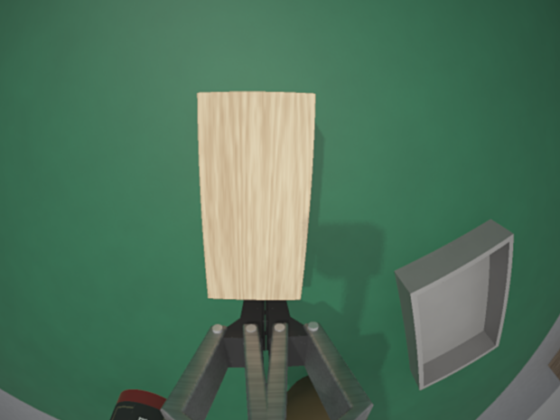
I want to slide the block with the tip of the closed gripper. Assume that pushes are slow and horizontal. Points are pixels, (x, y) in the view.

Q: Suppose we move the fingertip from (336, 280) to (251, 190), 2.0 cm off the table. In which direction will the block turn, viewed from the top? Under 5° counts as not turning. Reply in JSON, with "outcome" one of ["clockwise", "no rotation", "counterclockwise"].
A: {"outcome": "clockwise"}
